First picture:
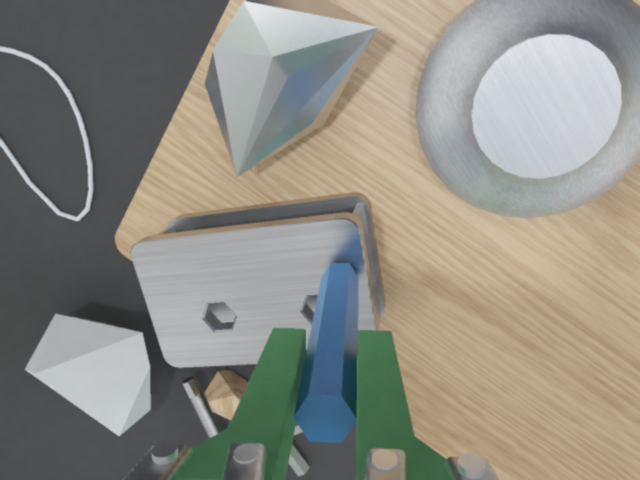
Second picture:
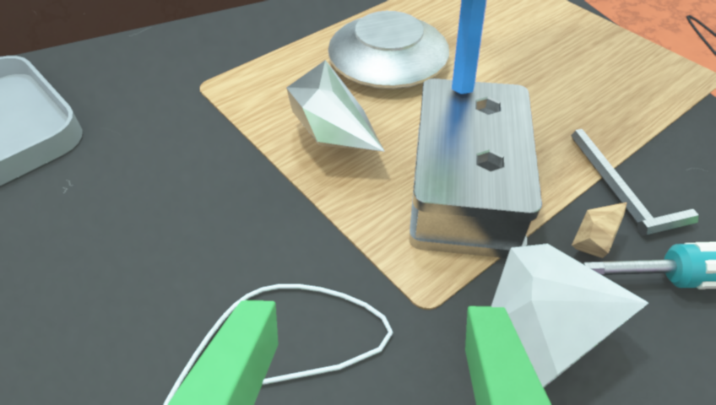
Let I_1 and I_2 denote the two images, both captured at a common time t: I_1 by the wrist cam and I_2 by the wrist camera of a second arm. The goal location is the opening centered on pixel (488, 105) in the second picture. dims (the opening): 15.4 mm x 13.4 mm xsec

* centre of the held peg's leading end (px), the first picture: (339, 278)
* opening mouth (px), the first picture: (319, 310)
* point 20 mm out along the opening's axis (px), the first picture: (309, 334)
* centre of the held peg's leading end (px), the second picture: (463, 87)
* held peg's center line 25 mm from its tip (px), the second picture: (468, 49)
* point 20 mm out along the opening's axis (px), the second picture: (494, 77)
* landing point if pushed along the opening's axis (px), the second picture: (462, 91)
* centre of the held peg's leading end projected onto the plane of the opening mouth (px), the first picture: (340, 275)

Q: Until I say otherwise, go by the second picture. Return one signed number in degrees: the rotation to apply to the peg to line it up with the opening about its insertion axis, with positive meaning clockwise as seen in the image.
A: -9.5

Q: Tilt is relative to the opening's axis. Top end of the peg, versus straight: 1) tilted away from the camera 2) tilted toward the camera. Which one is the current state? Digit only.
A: 1

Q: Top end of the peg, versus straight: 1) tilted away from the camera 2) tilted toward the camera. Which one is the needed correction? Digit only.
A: 2

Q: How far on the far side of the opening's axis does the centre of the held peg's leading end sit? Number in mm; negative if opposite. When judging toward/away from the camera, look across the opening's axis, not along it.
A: +10

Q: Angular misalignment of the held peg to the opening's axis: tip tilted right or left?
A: right

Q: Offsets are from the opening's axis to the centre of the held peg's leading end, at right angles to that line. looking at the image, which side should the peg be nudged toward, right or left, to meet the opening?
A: right

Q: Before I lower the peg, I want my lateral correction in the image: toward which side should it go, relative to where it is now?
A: The right.

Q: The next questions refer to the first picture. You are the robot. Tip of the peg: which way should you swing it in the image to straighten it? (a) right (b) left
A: a
